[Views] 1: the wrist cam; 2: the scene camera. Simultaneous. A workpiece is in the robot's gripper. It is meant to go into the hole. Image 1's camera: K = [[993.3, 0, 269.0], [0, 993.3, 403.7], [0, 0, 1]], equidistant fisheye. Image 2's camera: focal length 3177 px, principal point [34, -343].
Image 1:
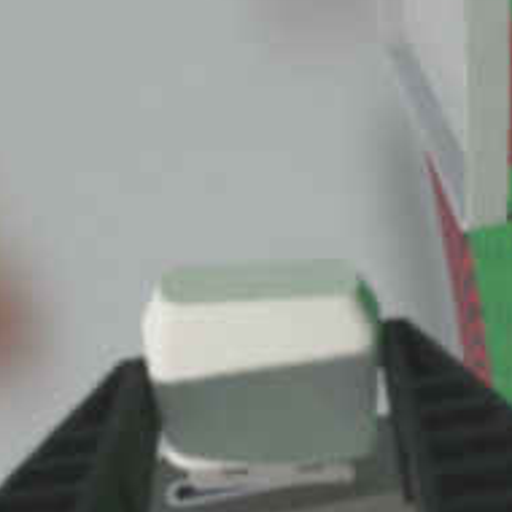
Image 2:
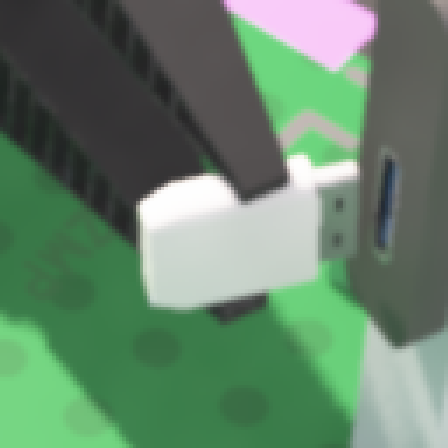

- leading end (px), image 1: [274, 475]
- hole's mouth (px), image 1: [252, 479]
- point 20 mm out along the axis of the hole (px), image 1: [228, 376]
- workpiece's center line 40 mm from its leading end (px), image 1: [258, 282]
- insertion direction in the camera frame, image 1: [0.18, 0.82, 0.54]
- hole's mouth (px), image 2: [385, 205]
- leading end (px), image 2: [355, 208]
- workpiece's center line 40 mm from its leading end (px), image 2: [148, 255]
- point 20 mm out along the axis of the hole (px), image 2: [293, 243]
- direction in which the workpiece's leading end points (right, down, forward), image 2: [0.97, -0.19, 0.11]
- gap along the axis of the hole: 3 mm
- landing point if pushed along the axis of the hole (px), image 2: [371, 202]
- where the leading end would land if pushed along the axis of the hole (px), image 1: [277, 491]

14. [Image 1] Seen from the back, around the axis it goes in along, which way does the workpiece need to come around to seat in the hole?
Counterclockwise

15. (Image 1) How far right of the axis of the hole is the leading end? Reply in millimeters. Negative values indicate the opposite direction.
+3

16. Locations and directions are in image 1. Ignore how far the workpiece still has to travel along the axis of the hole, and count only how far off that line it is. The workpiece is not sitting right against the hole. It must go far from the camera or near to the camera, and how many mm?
Far from the camera, by 5 mm.

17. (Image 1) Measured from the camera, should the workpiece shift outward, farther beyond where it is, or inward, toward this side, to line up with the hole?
Outward

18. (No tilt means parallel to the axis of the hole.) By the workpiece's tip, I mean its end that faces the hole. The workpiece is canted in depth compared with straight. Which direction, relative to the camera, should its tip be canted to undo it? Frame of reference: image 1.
Toward the camera

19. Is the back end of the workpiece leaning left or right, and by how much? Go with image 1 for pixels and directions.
Right, 4.6°

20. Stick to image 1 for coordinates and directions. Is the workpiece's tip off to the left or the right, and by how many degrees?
The left, 4.6°

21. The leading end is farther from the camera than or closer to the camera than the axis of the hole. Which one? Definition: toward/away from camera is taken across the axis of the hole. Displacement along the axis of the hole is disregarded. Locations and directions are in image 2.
farther

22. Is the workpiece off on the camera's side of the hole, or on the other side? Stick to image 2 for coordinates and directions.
the other side

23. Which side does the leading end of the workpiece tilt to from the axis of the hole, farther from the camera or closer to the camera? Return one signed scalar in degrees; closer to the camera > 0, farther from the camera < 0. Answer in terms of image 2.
+13.4

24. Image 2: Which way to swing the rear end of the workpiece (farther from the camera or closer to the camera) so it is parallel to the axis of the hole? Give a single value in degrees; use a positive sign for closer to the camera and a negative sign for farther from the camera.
+13.4
